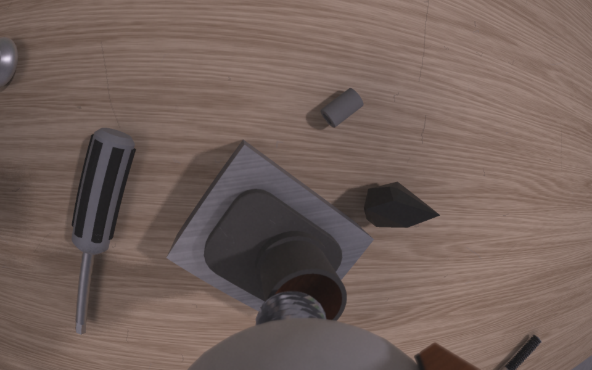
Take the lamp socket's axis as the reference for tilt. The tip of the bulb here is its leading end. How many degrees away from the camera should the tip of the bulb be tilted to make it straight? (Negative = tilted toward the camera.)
-10°
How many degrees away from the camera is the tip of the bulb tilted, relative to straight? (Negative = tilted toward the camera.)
10°
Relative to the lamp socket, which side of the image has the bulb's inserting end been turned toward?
Right
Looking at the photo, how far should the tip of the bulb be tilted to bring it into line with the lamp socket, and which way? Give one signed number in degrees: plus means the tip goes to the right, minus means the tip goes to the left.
-5°
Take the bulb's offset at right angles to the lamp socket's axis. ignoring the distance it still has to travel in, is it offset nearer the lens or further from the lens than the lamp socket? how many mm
further from the lens, 1.6 mm
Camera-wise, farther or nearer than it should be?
Farther
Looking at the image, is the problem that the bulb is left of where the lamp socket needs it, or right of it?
It's left of it.
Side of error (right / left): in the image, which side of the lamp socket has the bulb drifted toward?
Left
